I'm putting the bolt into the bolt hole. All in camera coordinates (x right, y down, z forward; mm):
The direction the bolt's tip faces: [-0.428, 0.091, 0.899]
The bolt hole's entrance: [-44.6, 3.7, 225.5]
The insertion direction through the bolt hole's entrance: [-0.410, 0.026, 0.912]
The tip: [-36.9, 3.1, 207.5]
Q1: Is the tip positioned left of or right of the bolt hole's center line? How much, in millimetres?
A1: Left, 0.4 mm
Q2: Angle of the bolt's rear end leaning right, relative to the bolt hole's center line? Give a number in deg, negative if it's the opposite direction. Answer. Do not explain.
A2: 1
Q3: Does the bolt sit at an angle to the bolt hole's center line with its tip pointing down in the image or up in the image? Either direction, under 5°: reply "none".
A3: none
